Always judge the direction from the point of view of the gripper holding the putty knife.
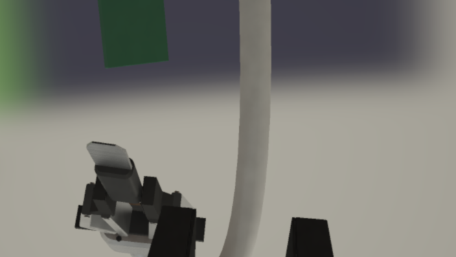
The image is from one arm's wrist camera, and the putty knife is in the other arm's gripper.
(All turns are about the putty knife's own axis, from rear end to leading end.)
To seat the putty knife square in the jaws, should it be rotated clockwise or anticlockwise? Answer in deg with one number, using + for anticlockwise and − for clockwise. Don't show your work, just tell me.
-2
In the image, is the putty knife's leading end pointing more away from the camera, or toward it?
Toward
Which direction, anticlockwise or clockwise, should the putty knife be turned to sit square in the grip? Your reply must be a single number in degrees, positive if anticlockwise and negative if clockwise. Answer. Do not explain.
-2
